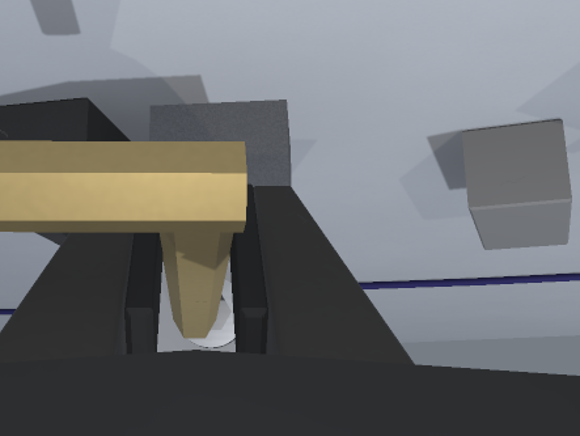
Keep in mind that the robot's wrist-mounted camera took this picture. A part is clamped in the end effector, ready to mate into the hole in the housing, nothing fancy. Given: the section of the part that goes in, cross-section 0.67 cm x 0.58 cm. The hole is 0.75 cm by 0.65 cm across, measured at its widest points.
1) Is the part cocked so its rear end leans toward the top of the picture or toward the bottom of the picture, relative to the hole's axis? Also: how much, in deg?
0°

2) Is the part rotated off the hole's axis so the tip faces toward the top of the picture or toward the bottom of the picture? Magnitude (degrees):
0°

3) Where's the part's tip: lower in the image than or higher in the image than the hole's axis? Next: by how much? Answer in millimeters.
4.1 mm lower

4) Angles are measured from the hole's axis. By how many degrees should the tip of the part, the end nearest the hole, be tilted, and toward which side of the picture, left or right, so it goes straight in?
8° to the right

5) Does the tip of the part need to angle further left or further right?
Further right

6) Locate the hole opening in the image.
(211, 311)

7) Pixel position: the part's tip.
(194, 319)

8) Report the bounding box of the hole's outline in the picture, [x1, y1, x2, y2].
[191, 293, 230, 329]

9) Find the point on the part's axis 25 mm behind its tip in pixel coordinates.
(195, 292)

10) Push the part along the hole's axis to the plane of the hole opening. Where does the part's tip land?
(211, 334)

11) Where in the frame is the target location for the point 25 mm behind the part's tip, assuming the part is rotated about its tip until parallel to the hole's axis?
(167, 294)
